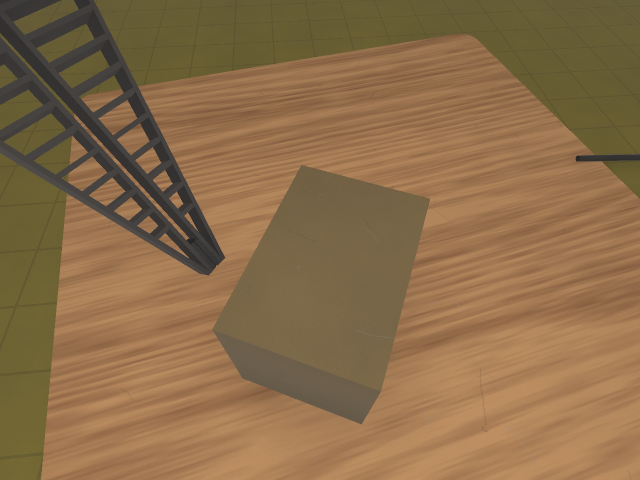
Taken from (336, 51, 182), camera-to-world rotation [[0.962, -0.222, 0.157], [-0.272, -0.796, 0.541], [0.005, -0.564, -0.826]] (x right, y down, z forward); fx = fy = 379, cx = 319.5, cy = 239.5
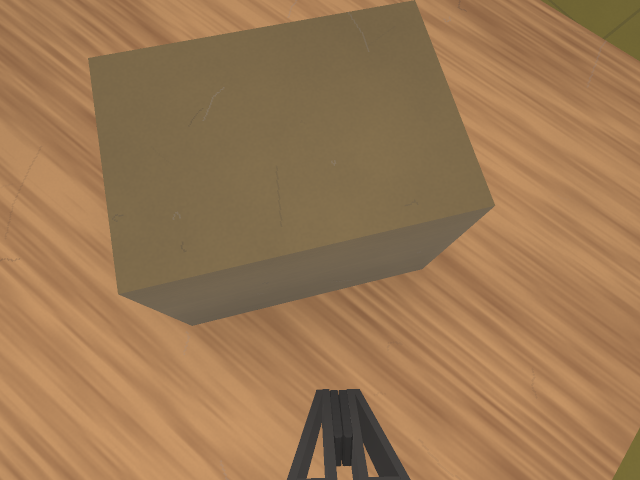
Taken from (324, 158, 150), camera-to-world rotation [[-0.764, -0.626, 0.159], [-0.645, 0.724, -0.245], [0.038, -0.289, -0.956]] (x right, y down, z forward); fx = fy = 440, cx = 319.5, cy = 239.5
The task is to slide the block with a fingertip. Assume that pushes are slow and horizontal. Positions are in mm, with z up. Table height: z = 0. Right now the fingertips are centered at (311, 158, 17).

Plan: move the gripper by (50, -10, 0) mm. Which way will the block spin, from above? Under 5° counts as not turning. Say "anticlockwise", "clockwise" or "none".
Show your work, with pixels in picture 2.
The push goes from (337, 403) to (232, 265).
In picture 2, it goes mostly up.
The center of mass is at (288, 184). Projected to the push's height, it's at (289, 202).
The push's line passes left of the center of mass.
Pushing up, left of the center of mass, turns it clockwise.
Answer: clockwise
